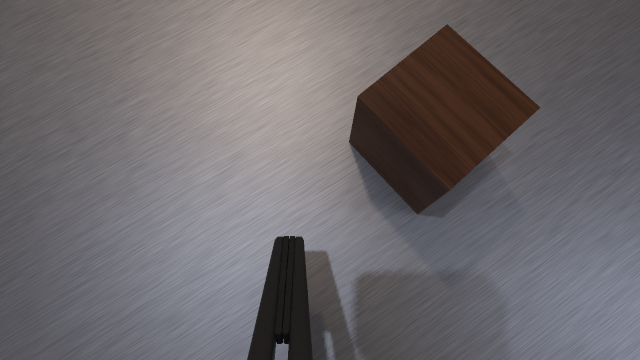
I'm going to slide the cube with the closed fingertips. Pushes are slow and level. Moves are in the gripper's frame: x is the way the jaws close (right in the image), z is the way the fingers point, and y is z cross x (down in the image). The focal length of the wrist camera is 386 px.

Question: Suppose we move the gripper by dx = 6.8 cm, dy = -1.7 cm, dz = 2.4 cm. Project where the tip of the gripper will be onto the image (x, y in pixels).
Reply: (487, 153)

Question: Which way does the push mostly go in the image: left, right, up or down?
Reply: right

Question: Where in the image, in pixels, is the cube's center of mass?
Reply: (430, 127)

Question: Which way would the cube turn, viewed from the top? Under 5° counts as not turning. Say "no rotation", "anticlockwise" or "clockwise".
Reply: anticlockwise

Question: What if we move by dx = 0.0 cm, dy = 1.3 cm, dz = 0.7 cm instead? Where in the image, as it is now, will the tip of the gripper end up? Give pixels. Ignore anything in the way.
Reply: (293, 251)
